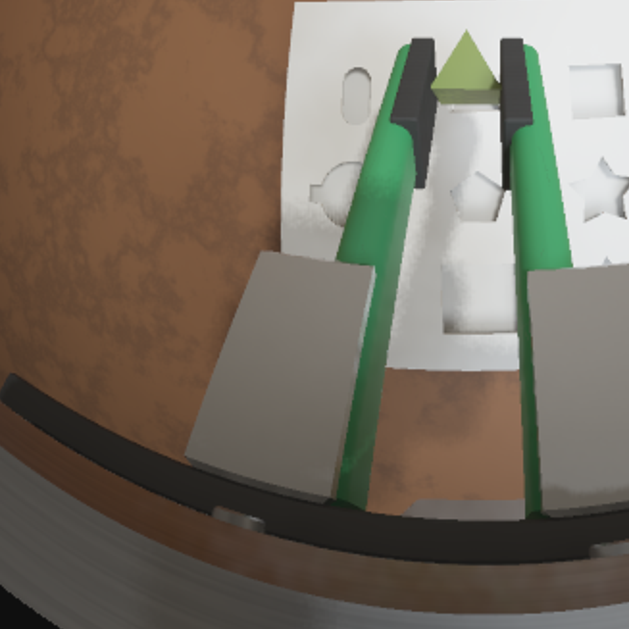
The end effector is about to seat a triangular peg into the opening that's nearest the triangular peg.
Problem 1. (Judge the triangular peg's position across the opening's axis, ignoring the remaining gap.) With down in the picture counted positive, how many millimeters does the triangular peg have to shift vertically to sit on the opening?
-4.0 mm
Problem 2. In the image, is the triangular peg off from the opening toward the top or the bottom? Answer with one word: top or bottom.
bottom
